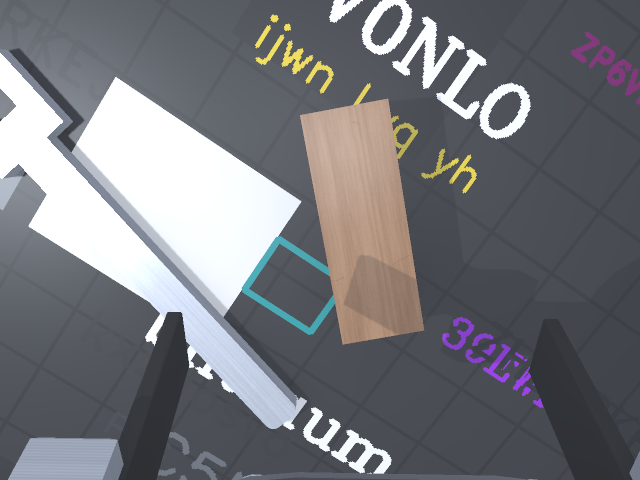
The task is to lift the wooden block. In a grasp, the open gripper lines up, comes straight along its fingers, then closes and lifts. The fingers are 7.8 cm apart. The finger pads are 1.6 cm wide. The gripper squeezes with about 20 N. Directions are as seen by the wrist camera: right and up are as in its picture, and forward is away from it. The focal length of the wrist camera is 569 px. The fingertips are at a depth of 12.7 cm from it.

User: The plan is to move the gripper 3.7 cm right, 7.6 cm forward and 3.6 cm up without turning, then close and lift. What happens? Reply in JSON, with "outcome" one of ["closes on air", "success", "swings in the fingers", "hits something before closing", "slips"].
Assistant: {"outcome": "hits something before closing"}

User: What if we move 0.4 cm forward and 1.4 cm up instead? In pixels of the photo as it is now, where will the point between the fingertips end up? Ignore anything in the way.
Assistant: (359, 278)

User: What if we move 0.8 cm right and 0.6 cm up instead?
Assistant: (395, 313)

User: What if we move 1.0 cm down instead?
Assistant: (360, 388)
